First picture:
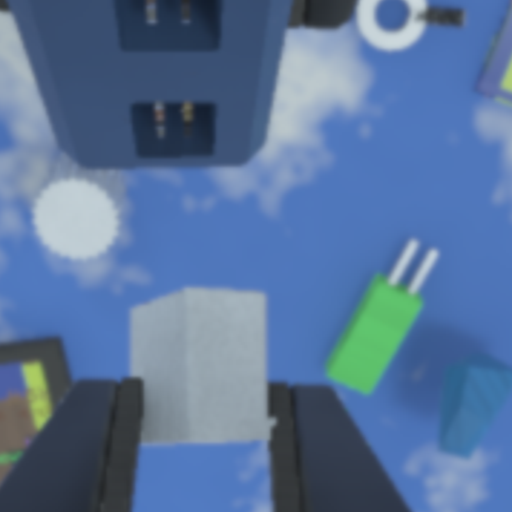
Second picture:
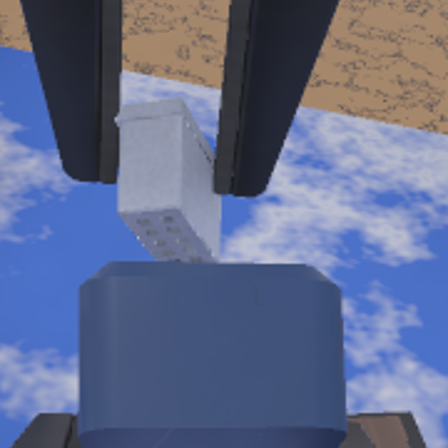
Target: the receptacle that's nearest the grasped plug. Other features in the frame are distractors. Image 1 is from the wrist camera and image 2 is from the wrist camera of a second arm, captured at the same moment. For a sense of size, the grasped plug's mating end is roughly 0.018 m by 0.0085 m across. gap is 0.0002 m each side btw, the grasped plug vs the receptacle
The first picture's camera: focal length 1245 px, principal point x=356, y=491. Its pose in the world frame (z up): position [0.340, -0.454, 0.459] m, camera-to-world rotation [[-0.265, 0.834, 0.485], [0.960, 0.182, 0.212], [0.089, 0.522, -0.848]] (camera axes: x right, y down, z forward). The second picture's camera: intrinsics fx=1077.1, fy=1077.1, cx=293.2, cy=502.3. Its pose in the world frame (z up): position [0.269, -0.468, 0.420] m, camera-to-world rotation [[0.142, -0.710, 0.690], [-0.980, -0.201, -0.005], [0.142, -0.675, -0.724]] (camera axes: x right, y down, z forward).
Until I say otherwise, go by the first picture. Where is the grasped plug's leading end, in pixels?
x=194, y=300
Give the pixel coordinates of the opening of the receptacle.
x=174, y=131
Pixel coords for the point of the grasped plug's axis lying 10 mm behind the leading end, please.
x=196, y=397
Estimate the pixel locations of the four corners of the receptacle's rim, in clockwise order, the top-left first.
x=128, y=102, x=217, y=101, x=214, y=156, x=136, y=158
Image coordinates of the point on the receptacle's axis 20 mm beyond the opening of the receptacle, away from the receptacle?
x=184, y=315
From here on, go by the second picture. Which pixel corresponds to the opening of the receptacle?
x=181, y=395
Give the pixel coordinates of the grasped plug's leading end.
x=171, y=241
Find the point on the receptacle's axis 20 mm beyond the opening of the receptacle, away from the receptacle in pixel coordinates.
x=178, y=254
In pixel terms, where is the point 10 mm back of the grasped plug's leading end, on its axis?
x=172, y=173
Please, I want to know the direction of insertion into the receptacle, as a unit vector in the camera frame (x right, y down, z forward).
[0.03, 0.99, -0.15]
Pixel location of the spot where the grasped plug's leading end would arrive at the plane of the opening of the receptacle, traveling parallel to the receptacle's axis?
x=173, y=384
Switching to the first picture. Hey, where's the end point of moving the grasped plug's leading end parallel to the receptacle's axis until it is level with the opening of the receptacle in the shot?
x=184, y=114
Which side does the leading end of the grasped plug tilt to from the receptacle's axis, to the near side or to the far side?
near side
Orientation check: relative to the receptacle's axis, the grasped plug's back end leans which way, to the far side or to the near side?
far side
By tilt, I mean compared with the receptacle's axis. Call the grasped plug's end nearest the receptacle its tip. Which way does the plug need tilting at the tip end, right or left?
Left
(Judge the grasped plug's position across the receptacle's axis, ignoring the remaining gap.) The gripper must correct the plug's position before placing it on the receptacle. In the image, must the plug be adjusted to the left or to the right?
To the left
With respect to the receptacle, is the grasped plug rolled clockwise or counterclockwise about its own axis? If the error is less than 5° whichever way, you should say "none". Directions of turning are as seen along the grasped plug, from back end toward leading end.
clockwise
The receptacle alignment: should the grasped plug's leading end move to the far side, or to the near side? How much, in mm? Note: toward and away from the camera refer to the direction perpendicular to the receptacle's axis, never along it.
5.6 mm to the far side
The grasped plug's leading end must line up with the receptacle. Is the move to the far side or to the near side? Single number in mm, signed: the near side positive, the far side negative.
-5.6
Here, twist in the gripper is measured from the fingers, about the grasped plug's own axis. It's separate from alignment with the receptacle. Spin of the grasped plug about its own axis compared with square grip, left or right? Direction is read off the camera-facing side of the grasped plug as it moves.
right
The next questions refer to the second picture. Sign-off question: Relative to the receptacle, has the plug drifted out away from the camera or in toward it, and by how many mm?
In toward the camera, 5.6 mm
